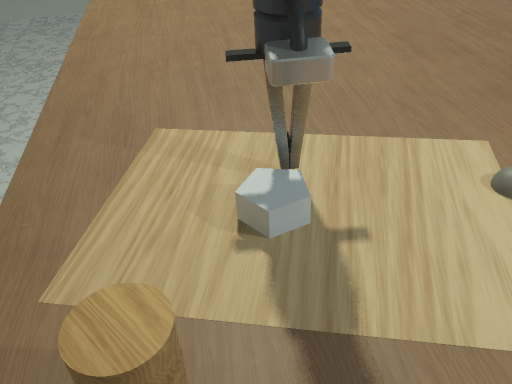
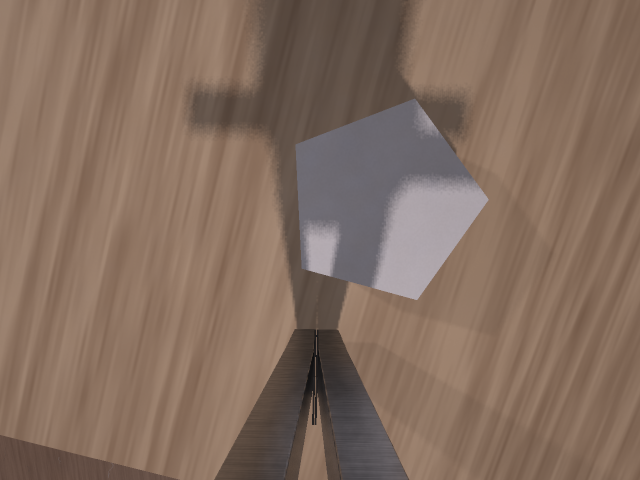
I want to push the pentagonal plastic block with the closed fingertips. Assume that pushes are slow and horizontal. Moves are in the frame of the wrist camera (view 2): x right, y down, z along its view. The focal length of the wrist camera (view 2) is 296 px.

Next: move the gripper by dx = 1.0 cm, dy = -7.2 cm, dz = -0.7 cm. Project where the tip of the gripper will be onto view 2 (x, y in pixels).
(340, 182)

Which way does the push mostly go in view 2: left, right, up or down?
up

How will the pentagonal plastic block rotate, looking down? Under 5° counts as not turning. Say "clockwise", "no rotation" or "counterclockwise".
clockwise

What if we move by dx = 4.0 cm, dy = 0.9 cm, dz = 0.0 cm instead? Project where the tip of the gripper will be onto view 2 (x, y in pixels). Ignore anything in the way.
(405, 366)

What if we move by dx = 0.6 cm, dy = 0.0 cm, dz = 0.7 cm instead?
(328, 341)
